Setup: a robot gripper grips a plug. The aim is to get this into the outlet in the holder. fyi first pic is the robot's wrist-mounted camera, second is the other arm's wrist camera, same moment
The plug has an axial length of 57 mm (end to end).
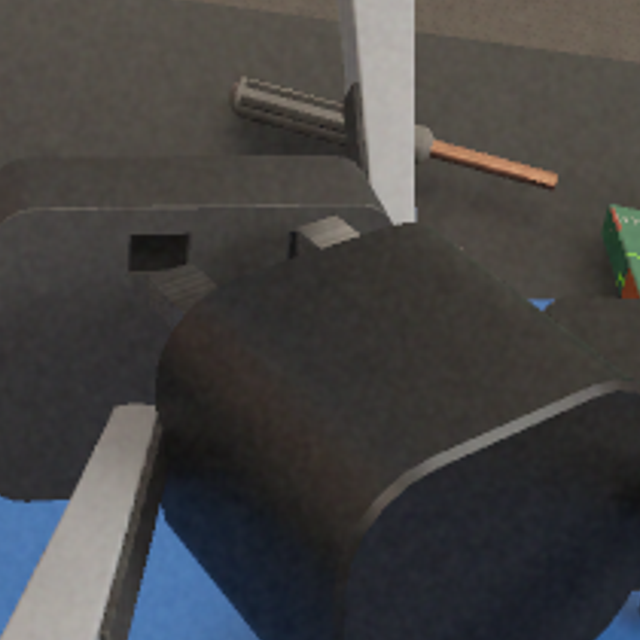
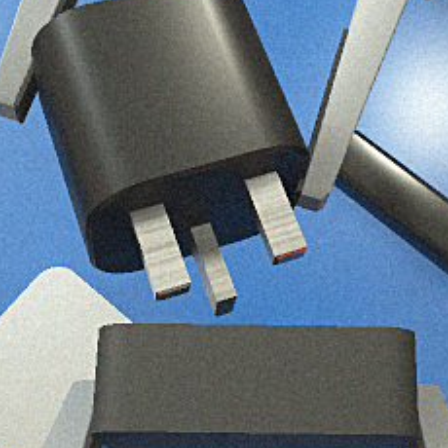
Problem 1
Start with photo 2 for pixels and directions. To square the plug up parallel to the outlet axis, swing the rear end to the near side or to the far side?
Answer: near side

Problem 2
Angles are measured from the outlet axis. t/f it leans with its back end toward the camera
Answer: false

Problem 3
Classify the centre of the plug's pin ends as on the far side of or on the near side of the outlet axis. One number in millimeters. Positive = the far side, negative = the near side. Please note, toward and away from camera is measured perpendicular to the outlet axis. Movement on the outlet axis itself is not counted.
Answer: -4.1

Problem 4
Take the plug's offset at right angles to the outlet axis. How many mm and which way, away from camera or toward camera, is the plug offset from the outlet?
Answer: 4.1 mm toward the camera.

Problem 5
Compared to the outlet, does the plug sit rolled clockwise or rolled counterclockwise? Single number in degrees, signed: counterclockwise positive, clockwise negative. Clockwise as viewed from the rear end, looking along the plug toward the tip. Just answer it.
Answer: 7

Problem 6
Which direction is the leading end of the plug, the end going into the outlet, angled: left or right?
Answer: right
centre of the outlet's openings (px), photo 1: (234, 314)
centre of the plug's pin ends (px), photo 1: (244, 316)
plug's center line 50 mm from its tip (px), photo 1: (468, 533)
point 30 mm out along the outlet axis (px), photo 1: (271, 428)
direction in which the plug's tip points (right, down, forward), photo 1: [-0.58, -0.37, 0.72]
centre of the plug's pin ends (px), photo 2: (229, 294)
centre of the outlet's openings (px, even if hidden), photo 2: (227, 343)
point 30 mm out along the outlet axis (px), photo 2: (231, 193)
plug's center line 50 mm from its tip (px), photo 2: (148, 76)
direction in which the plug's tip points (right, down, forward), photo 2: [0.35, 0.85, -0.40]
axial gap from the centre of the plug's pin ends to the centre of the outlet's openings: 8.4 mm
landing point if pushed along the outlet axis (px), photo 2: (228, 339)
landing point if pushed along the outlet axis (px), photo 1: (235, 287)
